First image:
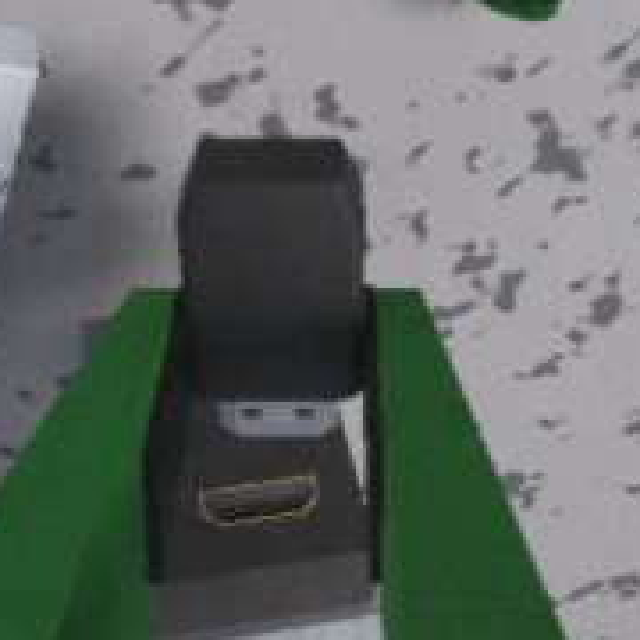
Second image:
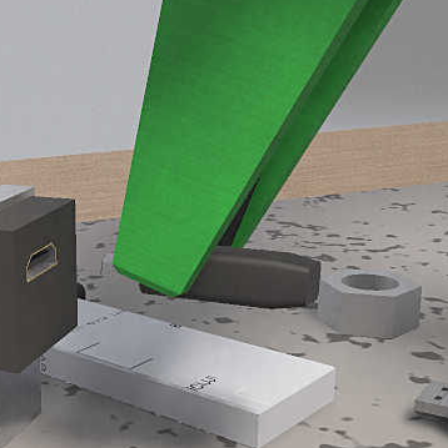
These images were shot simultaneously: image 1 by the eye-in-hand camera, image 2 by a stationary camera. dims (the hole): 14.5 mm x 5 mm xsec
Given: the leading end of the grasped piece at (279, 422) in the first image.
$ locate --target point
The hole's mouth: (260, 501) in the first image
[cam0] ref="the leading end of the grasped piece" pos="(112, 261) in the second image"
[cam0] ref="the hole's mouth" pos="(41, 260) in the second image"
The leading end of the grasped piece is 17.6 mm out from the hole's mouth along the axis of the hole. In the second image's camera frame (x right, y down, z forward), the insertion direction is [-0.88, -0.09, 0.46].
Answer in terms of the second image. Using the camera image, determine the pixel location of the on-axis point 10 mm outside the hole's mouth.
(83, 265)
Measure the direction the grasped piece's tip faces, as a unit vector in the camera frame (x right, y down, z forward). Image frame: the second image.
[-0.89, -0.09, 0.44]
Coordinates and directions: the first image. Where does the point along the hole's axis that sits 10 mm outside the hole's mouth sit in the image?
(258, 451)
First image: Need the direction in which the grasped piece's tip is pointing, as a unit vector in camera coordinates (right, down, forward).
[0.00, 0.77, 0.64]
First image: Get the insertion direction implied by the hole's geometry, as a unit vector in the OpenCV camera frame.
[-0.02, 0.76, 0.64]
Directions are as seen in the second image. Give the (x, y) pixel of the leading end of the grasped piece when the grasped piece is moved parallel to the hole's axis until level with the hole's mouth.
(37, 253)
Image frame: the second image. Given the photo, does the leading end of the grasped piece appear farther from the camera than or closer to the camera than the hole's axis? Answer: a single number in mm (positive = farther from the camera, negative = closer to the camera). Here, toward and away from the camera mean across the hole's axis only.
-2.8
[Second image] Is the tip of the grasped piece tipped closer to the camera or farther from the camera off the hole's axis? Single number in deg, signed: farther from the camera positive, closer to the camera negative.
-1
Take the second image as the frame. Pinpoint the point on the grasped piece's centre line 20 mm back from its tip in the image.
(207, 271)
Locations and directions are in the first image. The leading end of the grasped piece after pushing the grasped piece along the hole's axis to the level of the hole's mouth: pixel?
(280, 512)
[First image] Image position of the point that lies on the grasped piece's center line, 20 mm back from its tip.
(275, 303)
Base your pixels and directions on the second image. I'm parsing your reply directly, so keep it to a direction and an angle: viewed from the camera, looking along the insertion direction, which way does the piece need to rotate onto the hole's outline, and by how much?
counterclockwise 12°
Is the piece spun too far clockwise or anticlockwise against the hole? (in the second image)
clockwise
